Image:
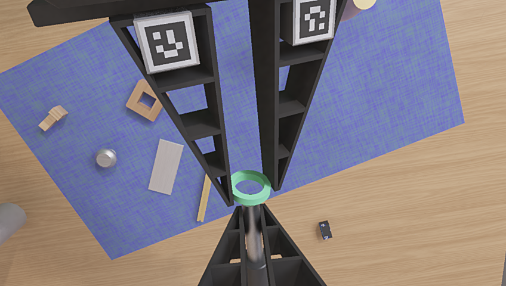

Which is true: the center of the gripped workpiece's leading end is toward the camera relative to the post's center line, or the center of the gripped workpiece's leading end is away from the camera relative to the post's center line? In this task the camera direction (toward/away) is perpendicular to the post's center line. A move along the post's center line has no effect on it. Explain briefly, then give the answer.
Leading end at [248, 190], post at [250, 200]
Gap along the axis ≈ 4.3 mm
Pushed straight on, it lands at [249, 196]
Its miss has a component of 4.2 px away from the camera
Scale that way ≈ 1.37 px/mm
Offset = 4.2 / 1.37 = 3.1 mm
Answer: Away
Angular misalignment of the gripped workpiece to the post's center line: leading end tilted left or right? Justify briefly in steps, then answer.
Leading end at [248, 190]
10 mm back along its center line: [250, 175]
If it were straight, that would be at [247, 175]
The difference has a component of 2.8 px right
At about 2.02 px/mm, that's 2.8 / 2.02 = 1.4 mm
Its tail end leans asin(1.4 / 10) = 8° that way, so its leading end points left
Answer: Left
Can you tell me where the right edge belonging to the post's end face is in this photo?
[259, 199]
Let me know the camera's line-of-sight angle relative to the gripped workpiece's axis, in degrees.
46°
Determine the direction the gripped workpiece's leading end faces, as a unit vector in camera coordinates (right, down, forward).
[-0.08, 0.81, 0.58]
